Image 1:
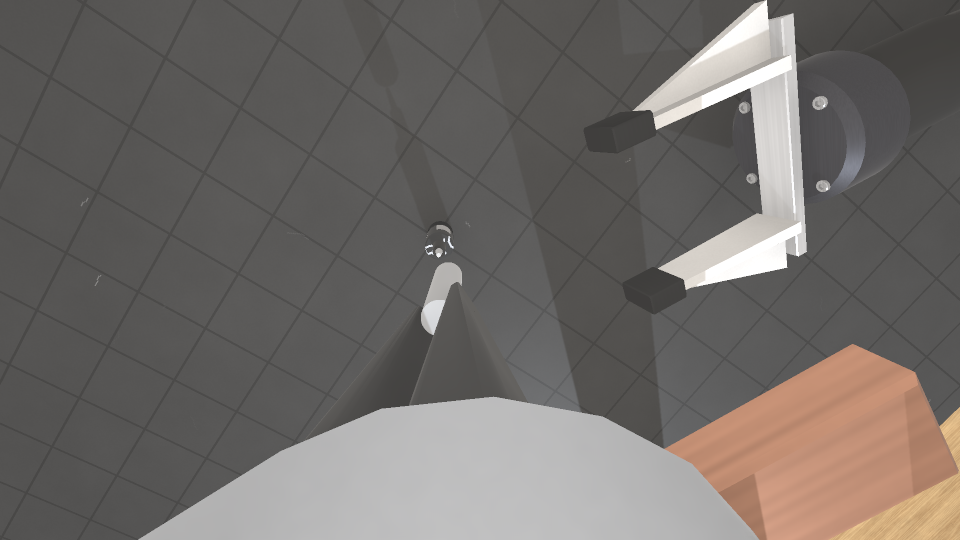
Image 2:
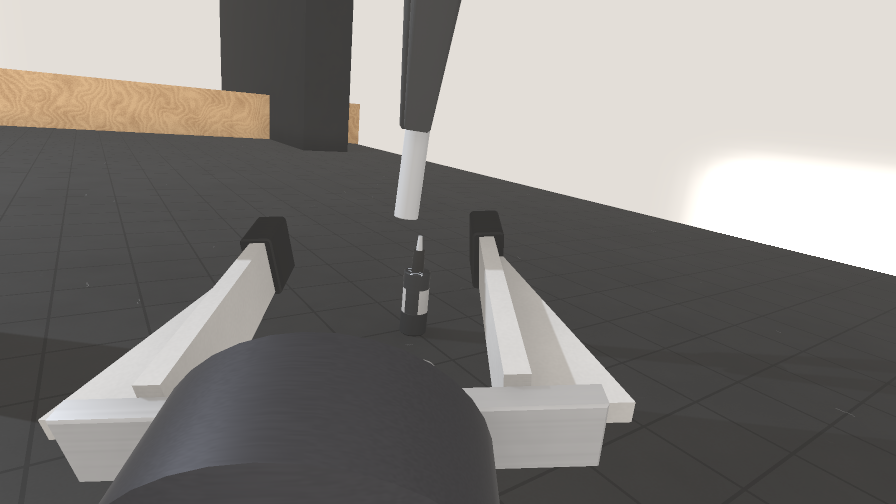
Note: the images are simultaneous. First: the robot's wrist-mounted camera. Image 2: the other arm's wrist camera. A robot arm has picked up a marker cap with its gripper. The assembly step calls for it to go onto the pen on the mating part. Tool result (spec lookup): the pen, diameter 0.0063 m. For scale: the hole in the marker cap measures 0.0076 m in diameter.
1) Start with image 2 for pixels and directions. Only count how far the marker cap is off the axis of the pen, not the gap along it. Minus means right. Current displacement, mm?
7.7 mm
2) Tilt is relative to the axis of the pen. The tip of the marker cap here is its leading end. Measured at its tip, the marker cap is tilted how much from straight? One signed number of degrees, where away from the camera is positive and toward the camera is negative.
-1.7°
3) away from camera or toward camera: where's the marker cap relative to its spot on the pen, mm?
toward camera, 1.1 mm
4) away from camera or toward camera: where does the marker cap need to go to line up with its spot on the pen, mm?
away from camera, 1.1 mm
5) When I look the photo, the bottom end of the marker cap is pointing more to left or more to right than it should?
left
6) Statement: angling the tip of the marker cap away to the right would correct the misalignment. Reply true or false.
true
